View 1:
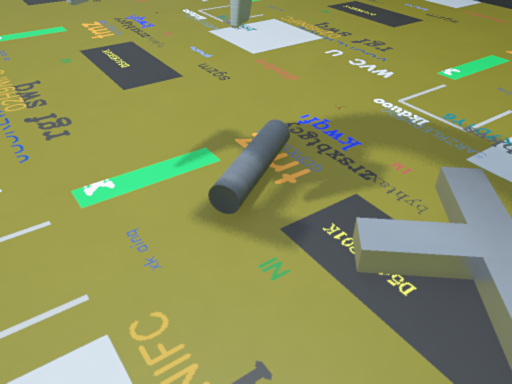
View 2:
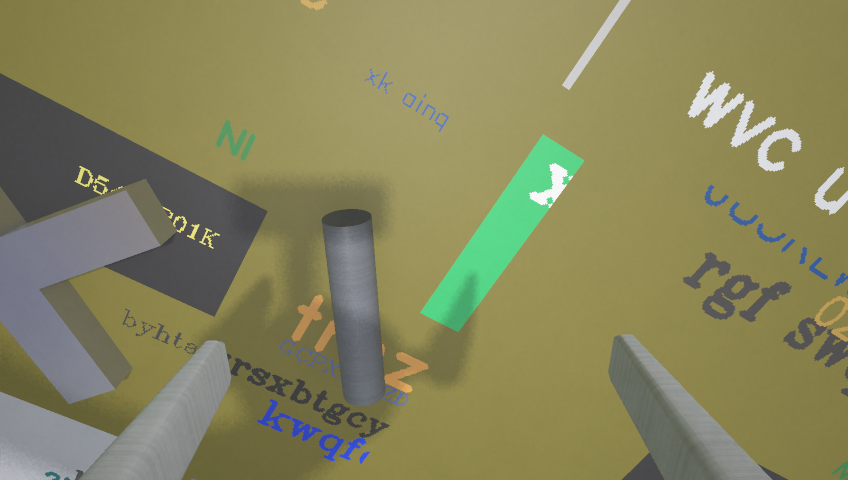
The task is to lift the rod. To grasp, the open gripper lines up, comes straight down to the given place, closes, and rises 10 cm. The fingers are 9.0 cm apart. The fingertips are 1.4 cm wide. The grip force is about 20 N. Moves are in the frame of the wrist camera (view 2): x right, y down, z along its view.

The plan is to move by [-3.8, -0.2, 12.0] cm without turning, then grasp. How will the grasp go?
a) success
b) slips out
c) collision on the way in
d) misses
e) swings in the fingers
a

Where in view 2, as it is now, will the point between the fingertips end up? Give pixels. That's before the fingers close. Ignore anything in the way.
[341, 294]

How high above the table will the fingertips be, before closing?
1.0 cm

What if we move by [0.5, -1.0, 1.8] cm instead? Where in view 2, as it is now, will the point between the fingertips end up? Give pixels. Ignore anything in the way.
[438, 304]

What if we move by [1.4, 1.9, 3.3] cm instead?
[466, 397]

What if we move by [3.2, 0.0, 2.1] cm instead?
[535, 339]

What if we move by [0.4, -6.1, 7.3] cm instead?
[431, 152]

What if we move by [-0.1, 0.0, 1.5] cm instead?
[417, 343]

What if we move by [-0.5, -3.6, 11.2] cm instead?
[411, 221]

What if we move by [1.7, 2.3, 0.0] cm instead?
[493, 456]
